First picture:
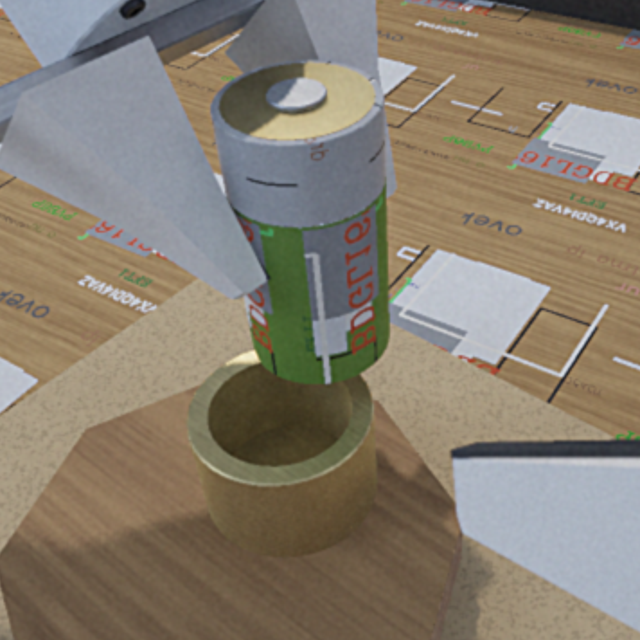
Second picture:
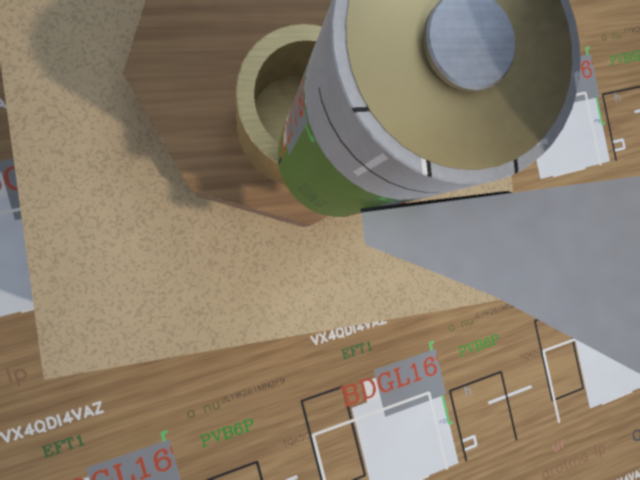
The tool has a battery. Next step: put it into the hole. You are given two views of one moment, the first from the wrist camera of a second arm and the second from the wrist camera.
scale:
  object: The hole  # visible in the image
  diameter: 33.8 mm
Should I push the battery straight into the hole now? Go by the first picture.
Not yet. Move the battery 11.9 mm to the left and 15.3 mm nearer to the camera. Then slide it straight in.
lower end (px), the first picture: (321, 335)
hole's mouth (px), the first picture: (279, 409)
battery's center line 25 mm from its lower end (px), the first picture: (312, 251)
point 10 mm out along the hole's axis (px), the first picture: (275, 379)
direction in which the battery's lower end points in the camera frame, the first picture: [0.05, 0.70, 0.71]
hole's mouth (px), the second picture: (312, 98)
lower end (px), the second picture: (337, 157)
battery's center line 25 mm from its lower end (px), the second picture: (367, 131)
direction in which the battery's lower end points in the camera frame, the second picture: [-0.21, 0.01, 0.98]
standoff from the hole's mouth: 7.4 mm
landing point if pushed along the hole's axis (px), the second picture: (331, 162)
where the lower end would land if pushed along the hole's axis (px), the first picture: (323, 357)
